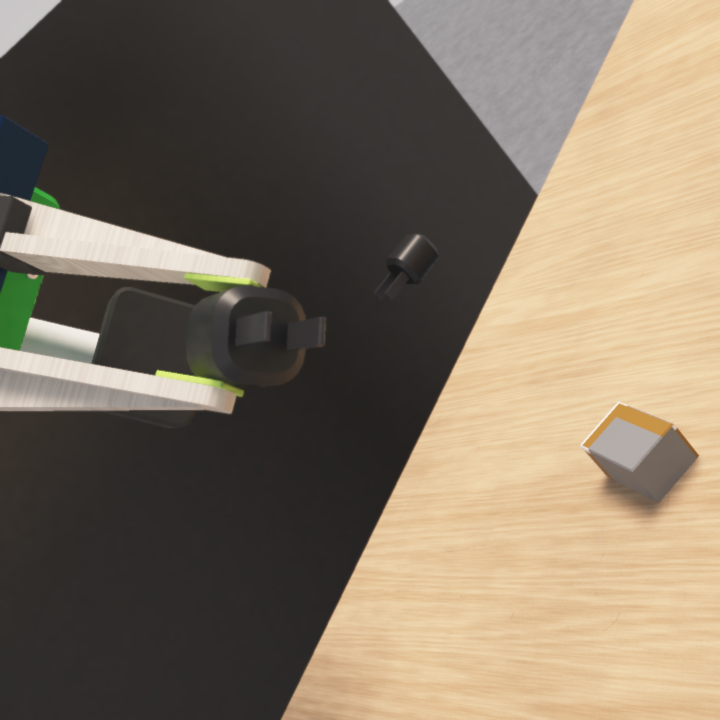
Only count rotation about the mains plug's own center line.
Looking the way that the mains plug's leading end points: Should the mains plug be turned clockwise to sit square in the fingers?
no

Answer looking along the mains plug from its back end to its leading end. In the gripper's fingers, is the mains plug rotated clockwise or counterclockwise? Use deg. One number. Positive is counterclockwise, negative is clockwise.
-13

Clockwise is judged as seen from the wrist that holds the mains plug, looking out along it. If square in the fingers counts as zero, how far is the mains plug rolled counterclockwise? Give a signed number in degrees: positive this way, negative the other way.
-13

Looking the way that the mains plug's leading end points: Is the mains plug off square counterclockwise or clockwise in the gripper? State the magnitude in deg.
clockwise, 13°
